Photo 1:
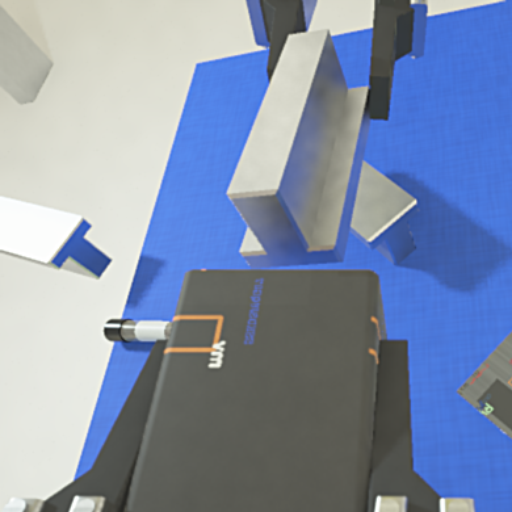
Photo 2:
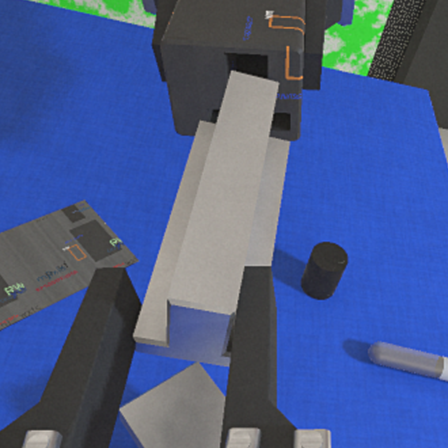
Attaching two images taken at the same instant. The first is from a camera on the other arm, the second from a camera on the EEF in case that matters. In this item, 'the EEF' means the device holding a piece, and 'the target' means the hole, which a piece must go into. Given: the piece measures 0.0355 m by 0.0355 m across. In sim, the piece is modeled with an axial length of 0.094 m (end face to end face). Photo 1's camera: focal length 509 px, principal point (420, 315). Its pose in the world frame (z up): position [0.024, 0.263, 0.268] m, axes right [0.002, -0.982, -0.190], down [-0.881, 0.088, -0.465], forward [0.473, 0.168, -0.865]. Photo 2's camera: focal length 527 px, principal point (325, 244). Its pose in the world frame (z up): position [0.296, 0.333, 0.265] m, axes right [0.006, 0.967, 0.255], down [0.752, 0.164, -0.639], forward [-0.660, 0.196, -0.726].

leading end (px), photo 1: (275, 233)
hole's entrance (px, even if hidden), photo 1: (279, 303)
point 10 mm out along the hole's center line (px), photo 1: (283, 276)
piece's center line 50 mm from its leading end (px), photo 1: (304, 136)
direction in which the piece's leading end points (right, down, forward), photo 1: [-0.07, 0.83, -0.55]
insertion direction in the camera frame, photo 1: [0.00, 0.89, -0.47]
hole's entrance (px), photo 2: (247, 93)
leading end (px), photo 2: (249, 112)
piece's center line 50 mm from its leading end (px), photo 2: (225, 214)
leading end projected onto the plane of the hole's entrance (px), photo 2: (253, 80)
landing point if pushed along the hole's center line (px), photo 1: (265, 293)
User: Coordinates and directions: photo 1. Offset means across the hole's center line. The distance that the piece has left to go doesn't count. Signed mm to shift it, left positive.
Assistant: -4.6 mm
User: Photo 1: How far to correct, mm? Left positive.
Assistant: -4.6 mm
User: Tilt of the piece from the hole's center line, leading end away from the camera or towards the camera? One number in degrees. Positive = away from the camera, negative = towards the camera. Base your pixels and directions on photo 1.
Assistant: -4
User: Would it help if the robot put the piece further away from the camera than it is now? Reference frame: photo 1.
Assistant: Yes
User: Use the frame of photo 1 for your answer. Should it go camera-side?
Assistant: No.
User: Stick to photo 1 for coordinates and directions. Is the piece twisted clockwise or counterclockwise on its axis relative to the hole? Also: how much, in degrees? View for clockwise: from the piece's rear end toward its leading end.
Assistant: clockwise, 11°
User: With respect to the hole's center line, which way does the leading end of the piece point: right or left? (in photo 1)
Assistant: left
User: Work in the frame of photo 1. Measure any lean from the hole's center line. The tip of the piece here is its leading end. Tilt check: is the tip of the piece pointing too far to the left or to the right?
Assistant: left
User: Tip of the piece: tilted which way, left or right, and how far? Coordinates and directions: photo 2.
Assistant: 3° to the right
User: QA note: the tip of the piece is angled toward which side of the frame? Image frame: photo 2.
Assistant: Right
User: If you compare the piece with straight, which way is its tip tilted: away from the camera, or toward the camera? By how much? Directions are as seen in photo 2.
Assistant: Toward the camera, 6 degrees
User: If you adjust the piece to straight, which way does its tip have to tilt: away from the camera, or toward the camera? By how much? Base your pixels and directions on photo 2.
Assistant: Away from the camera, 6 degrees
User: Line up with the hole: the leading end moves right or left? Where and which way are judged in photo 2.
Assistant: left
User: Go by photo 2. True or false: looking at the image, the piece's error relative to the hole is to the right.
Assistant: True
